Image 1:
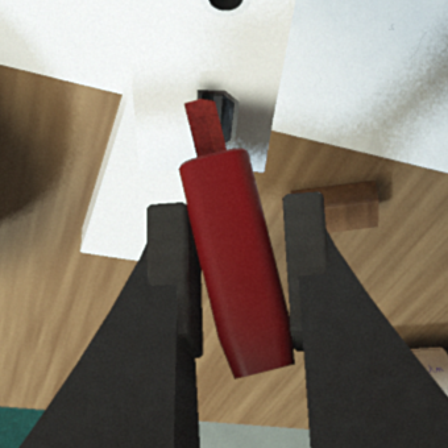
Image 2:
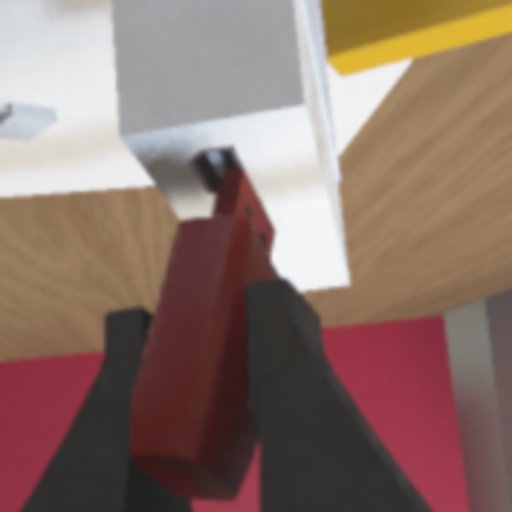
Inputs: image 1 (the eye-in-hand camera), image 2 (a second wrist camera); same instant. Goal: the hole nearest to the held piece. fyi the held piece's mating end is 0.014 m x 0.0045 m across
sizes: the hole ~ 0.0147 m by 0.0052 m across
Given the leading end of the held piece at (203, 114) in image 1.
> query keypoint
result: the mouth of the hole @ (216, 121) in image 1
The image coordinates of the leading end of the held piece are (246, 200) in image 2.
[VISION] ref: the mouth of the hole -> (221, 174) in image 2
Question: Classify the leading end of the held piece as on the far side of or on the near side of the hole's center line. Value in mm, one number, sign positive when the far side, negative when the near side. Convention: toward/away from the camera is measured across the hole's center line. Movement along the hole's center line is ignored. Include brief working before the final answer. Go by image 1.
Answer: Image 1: tip at (203, 114), hole at (216, 121)
Image 2: tip at (246, 200), hole at (221, 174)
Let g be the gap along the axis, d the offset away from image 1's camera, and s the offset to the right in image 1
s ≈ -2.1 mm
In image 1 it looks -1.2 mm out along the axis: 0.81 g + 0.59 d + 0.01 s = -1.2
In image 2 it looks 3.9 mm out along the axis: 0.91 g - 0.39 d + 0.09 s = 3.9
Solving: g = 2.3 mm, d = -5.1 mm
Answer: -5.1
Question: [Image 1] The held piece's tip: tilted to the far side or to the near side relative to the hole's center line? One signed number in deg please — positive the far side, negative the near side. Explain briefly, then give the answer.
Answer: If it were straight, the held piece would be seen about 53° from end-on
It's seen about 70° from end-on
Its back end leans 70 - 53 = 17° to the far side, so its tip points to the near side
Answer: -17
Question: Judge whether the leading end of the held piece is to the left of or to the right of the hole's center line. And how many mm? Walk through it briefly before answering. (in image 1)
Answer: Tip at (203, 114), hole at (216, 121)
Gap along the axis ≈ 2.3 mm
Pushed straight in, it lands at (202, 102)
Its miss has a component of 13.3 px left
Scale that way ≈ 6.3 px/mm
Offset = 13.3 / 6.3 = 2.1 mm
Answer: Left, 2.1 mm
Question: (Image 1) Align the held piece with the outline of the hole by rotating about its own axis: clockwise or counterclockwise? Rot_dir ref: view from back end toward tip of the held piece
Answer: Clockwise
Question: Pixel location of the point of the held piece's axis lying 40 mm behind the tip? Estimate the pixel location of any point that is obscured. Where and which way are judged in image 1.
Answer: (264, 367)
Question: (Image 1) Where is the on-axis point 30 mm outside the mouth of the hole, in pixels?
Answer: (222, 291)
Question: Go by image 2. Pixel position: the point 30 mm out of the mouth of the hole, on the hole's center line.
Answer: (240, 395)
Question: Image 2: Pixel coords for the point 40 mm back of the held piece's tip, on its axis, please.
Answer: (186, 474)
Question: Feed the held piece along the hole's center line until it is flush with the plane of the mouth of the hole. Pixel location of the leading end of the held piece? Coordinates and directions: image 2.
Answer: (245, 185)
